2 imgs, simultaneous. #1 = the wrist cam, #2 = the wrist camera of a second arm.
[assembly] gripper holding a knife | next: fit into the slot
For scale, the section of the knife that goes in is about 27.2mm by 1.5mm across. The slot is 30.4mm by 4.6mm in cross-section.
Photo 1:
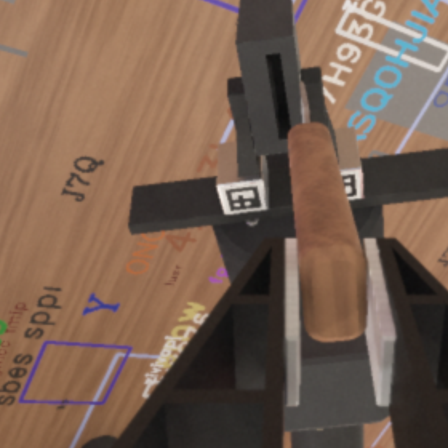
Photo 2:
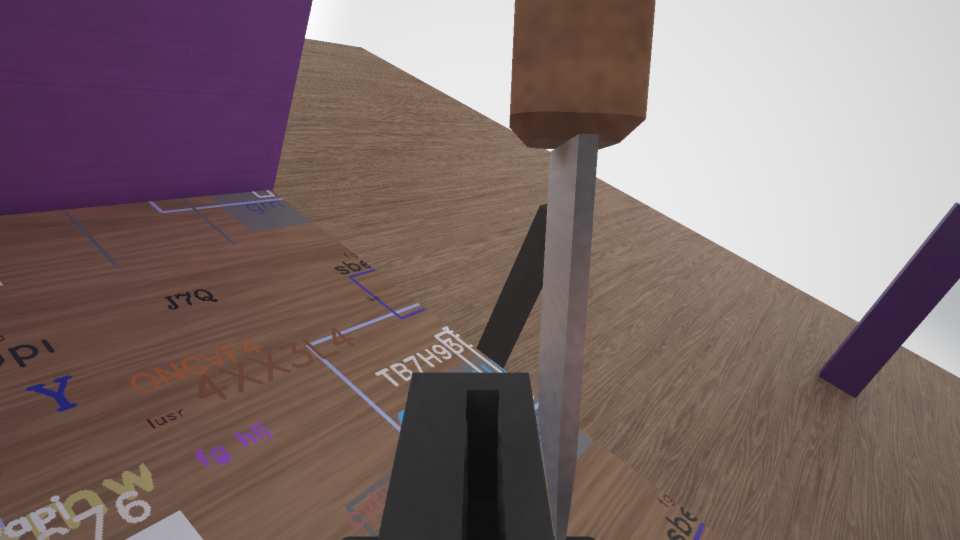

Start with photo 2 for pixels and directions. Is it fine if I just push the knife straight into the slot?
No. Tilt the knife's tail end 12 degrees nearer to the camera, pivoting on its tip. Roll it 3 degrees anticlockwise, as seen from its tail end. Move the knife 7.4 mm to the left and 6.3 mm further from the camera. Then guide it straight in.
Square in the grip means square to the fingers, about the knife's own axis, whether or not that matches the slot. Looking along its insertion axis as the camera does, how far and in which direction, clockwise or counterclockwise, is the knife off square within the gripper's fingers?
It's 5° counterclockwise off square in the fingers.
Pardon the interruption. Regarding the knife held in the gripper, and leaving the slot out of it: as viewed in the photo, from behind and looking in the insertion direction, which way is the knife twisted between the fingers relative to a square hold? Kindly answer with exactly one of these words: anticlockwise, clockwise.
anticlockwise
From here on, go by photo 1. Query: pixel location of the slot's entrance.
[279, 98]
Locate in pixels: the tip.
[304, 120]
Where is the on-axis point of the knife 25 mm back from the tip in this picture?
[308, 144]
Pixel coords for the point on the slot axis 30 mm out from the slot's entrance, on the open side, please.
[280, 145]
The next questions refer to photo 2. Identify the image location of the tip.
[548, 470]
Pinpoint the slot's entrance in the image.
[483, 460]
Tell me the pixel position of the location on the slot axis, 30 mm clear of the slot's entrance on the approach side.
[483, 220]
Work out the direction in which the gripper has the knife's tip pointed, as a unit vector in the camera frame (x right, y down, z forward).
[-0.04, 0.99, 0.16]
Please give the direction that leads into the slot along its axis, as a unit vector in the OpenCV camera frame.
[0.00, 0.93, 0.36]
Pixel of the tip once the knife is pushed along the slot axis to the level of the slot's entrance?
[547, 502]
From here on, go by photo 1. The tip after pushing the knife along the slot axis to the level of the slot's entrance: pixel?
[303, 114]
